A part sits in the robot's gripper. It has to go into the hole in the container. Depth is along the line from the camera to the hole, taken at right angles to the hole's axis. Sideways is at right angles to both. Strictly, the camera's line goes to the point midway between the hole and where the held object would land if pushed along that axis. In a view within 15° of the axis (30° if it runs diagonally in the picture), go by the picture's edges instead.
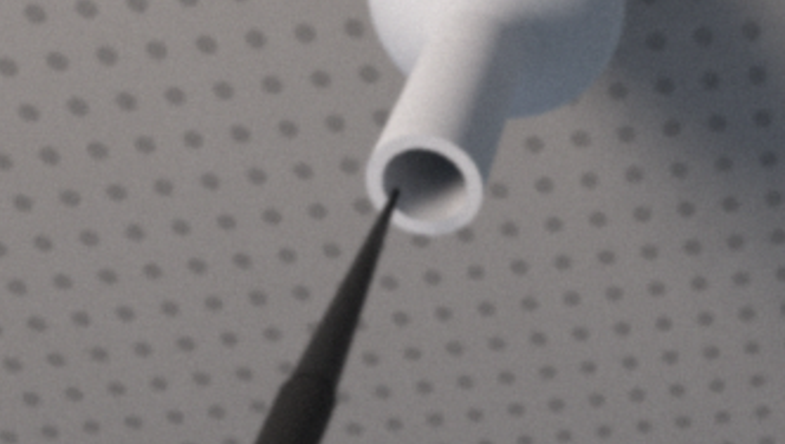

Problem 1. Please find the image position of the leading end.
(396, 190)
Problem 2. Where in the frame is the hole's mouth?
(424, 185)
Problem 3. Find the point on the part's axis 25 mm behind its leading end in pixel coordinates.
(355, 286)
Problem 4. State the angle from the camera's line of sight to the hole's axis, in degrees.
30
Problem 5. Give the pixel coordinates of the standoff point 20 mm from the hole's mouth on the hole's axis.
(395, 259)
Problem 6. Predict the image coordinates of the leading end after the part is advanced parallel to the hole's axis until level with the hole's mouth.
(398, 186)
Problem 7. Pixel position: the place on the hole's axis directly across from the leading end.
(422, 190)
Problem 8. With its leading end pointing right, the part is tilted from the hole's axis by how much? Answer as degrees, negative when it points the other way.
0
